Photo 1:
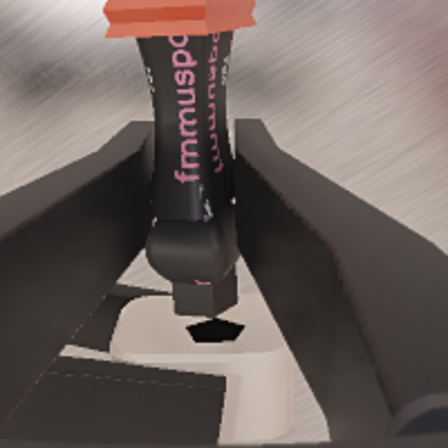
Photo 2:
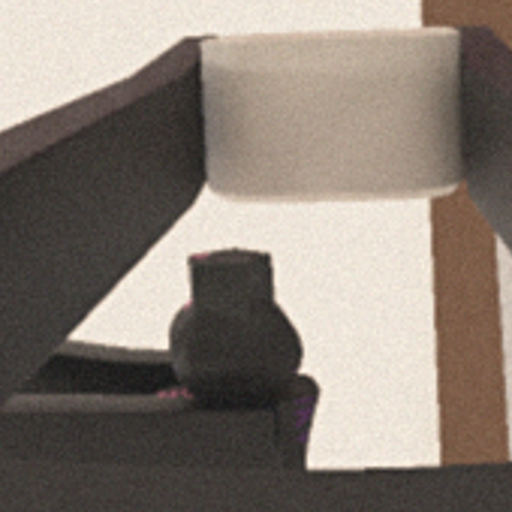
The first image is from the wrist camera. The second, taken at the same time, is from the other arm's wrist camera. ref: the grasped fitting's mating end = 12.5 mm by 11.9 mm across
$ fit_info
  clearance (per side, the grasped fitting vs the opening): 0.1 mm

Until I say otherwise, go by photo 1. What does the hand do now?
Turn the grasped fitting 16 degrees counterclockwise, as seen from its back end. Shift the grasped fitting 2 mm right and 12 mm away from the camera. Then guide it straight in.
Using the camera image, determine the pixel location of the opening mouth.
[215, 330]
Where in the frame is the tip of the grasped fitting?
[203, 306]
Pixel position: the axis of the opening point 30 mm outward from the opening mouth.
[210, 192]
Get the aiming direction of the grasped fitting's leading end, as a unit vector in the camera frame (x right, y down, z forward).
[0.05, 0.99, 0.11]
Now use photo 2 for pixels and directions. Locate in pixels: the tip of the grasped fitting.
[226, 256]
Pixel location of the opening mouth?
[310, 175]
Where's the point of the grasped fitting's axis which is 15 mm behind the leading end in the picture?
[235, 357]
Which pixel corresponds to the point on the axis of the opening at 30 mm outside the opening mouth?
[320, 377]
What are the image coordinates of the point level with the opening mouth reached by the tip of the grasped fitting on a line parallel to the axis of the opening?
[221, 179]
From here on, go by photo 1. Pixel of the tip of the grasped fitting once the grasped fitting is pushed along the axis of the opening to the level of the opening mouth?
[205, 357]
